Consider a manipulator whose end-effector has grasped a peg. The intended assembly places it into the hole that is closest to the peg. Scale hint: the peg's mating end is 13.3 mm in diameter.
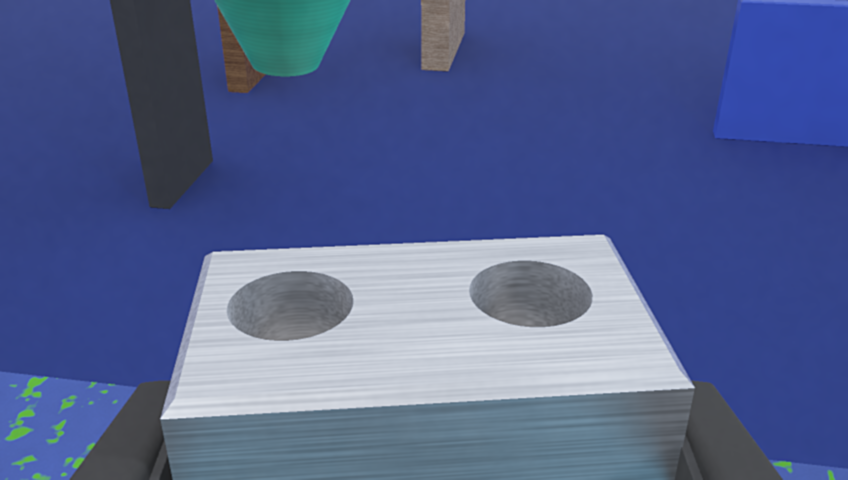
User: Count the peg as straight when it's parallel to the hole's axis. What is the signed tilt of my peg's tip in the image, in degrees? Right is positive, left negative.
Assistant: -2°
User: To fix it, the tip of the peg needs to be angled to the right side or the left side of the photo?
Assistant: It needs to be angled to the right side.
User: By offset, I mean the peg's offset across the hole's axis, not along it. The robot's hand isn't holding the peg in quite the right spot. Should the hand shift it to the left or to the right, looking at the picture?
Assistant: It should shift it to the left.
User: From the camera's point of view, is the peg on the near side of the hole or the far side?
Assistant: The near side.
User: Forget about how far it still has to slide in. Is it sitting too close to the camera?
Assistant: Yes
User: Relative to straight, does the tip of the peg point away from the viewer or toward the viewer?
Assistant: away
